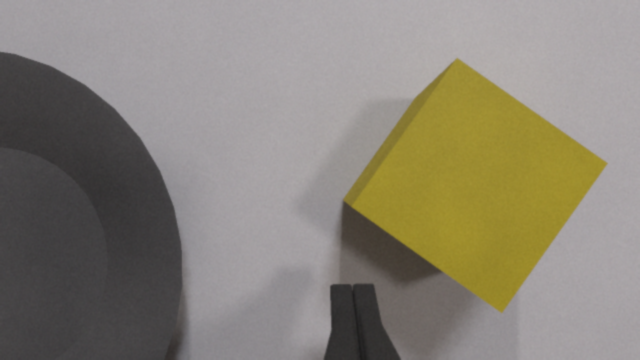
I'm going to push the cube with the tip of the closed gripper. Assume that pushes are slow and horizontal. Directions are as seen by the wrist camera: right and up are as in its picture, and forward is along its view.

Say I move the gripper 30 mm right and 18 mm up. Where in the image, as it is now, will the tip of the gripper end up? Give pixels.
[444, 238]

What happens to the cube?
It slides, and turns counterclockwise by about 10° (seen from above).
